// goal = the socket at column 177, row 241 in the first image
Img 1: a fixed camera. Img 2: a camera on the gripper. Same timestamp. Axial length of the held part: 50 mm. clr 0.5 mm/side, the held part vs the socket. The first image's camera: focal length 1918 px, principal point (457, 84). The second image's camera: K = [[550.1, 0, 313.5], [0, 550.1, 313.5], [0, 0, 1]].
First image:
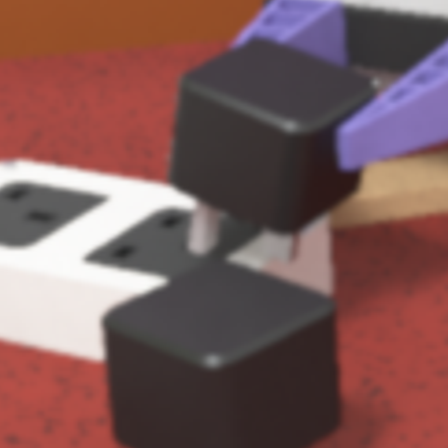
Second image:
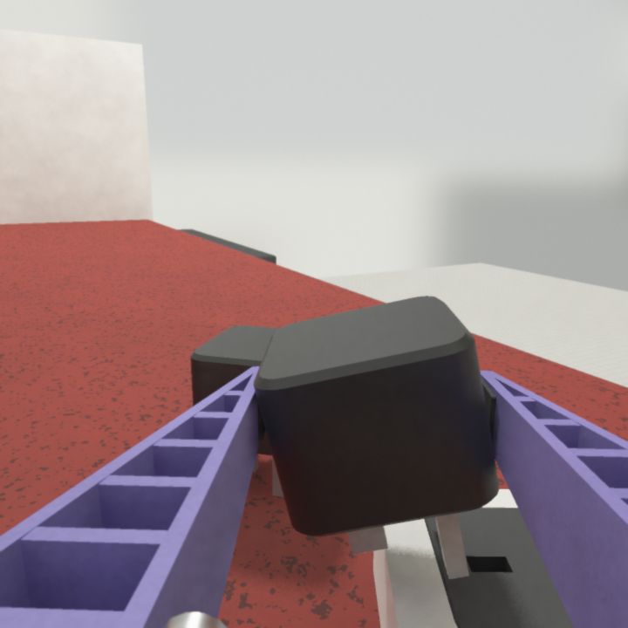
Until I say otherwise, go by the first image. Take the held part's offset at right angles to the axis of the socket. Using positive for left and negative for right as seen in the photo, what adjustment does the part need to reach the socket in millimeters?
+20 mm
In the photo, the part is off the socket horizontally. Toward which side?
The right side
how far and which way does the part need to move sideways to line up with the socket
20 mm left
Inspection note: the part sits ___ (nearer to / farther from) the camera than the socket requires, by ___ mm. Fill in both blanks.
Nearer to, 17 mm
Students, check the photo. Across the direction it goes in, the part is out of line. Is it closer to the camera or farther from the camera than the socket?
Closer
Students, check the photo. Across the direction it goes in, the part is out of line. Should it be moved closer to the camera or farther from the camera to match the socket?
Farther
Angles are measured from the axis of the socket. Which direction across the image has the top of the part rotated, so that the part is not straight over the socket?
Right
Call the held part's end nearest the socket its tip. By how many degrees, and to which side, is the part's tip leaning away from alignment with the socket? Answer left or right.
10.6 degrees, left
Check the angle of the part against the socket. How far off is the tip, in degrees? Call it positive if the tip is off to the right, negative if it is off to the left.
-10.6°
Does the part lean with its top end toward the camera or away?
toward
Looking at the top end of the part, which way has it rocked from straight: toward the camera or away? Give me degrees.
Toward the camera, 8.1°
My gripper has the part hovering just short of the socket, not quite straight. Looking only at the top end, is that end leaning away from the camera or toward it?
Toward the camera.
